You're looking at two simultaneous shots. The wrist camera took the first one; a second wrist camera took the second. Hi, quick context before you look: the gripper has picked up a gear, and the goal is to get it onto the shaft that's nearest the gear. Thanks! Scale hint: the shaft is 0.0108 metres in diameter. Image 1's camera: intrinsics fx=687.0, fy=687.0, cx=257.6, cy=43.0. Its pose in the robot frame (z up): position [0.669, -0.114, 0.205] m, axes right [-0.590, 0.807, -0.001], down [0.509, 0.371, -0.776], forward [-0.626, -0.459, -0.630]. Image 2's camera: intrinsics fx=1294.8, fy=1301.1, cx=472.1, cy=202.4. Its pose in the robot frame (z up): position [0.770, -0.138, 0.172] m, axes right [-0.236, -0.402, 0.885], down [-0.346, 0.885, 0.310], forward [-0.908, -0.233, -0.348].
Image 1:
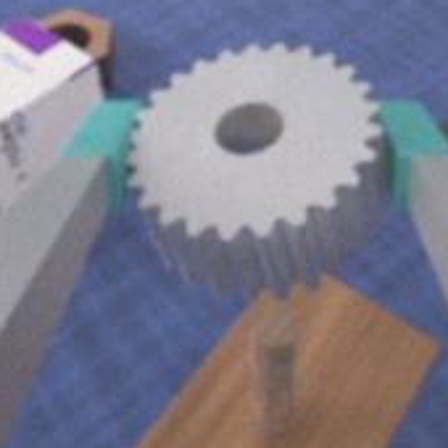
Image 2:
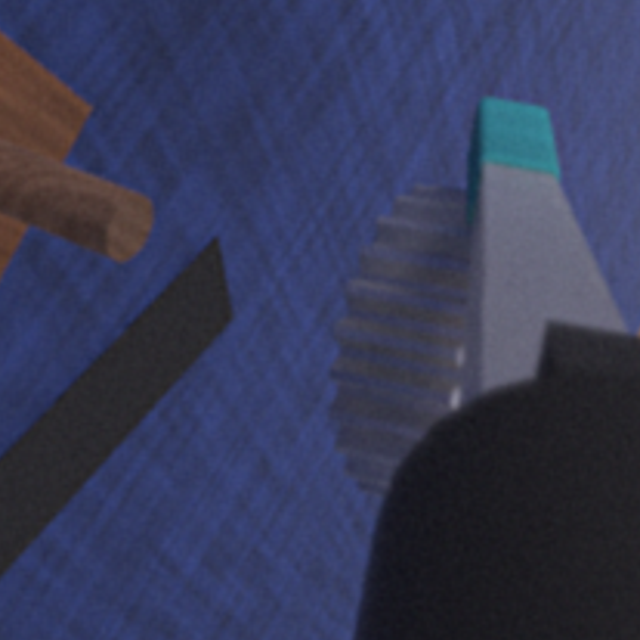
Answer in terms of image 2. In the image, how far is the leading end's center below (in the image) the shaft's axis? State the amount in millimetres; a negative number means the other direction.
0

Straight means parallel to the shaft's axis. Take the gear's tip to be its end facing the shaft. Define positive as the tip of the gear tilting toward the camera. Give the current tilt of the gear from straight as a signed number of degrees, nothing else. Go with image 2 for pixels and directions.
-5

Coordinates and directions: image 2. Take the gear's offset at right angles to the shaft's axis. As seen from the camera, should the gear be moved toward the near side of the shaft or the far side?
far

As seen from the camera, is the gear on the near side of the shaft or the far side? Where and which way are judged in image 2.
near
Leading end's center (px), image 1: [267, 192]
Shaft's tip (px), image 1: [274, 323]
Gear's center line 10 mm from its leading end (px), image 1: [256, 155]
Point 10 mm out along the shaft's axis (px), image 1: [274, 299]
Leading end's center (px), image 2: [408, 338]
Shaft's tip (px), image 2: [130, 228]
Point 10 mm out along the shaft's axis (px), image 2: [183, 249]
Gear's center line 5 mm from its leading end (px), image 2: [441, 345]
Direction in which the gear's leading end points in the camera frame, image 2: [-0.91, -0.13, 0.40]
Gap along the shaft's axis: 50 mm
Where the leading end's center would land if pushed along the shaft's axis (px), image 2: [118, 221]
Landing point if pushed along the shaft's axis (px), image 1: [265, 336]
